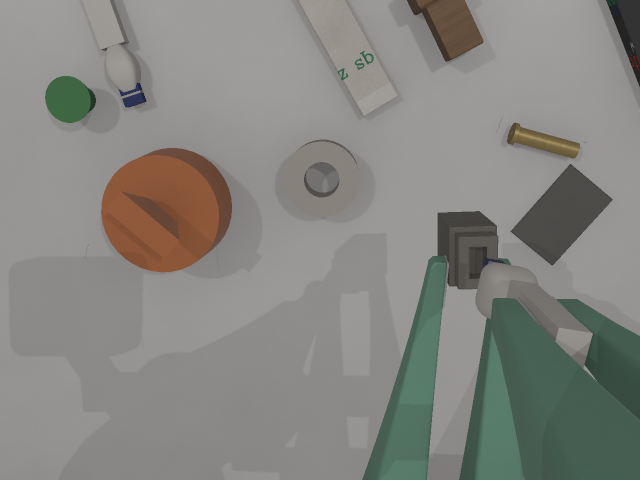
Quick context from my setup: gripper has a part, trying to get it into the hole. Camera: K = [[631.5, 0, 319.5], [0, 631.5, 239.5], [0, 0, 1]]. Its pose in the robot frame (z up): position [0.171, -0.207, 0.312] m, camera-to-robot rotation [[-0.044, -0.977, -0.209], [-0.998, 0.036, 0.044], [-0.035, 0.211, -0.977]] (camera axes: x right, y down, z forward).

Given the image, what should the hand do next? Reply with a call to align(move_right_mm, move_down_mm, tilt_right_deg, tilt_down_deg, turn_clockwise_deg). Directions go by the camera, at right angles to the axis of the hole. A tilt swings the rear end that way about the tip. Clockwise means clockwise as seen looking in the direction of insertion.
align(0.2, 0.9, -1, 0, -12)
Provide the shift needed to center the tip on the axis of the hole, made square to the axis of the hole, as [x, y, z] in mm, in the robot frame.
[-0.9, -0.1, 0.0]
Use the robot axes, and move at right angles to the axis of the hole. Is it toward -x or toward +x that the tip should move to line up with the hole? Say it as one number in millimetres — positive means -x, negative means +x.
1
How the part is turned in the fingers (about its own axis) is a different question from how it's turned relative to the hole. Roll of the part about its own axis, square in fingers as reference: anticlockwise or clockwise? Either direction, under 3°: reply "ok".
Clockwise
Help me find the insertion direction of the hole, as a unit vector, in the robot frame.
[0.00, -0.01, -1.00]
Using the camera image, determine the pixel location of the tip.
(489, 274)
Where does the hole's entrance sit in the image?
(478, 263)
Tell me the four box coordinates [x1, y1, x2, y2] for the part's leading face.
[478, 258, 501, 291]
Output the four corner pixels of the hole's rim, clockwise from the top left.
(469, 247), (487, 247), (487, 278), (469, 279)
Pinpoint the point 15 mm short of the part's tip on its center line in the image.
(503, 290)
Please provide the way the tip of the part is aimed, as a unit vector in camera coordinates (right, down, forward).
[0.02, -0.21, 0.98]
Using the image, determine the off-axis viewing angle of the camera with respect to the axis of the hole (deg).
18
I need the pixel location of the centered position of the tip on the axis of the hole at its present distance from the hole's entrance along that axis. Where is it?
(490, 277)
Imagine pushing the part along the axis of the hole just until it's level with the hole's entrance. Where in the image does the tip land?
(478, 260)
